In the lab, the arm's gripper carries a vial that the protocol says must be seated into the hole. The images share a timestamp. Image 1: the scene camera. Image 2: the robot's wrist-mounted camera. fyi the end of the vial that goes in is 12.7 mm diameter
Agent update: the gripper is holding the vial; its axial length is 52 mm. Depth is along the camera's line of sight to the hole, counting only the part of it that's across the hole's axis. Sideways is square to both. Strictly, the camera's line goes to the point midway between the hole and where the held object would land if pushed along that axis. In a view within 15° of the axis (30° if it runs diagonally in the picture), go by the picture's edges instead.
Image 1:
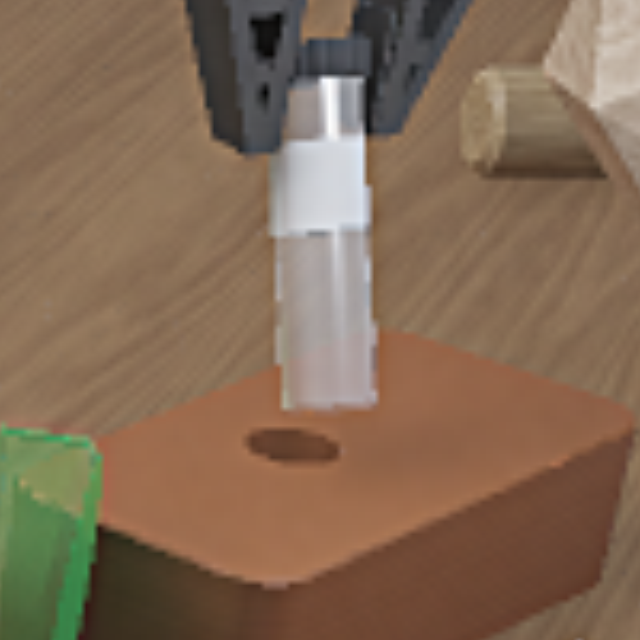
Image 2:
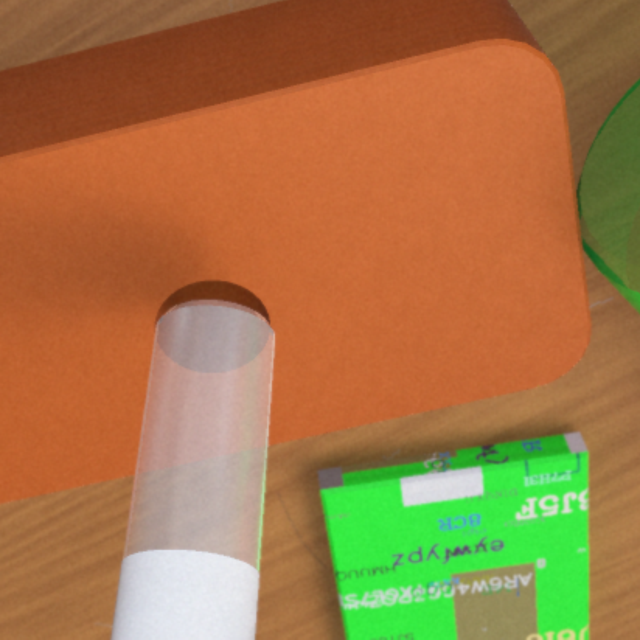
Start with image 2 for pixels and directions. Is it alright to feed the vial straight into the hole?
Not yet. Swing the vial's rear end 6° right and 25° closer to the camera, pivoting on its tip. Move the vial 6.2 mm farther from the camera. Then slide it straight in.
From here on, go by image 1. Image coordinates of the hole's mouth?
(292, 446)
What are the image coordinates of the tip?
(329, 412)
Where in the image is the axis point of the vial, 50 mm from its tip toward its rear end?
(312, 57)
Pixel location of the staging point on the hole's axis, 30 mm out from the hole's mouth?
(329, 250)
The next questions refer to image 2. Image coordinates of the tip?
(216, 326)
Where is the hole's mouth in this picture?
(212, 327)
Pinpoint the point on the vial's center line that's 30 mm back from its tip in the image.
(184, 622)
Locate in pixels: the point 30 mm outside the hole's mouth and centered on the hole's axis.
(213, 529)
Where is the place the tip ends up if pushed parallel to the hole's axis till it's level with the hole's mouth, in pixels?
(216, 283)
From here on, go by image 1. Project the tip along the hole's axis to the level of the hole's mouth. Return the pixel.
(319, 463)
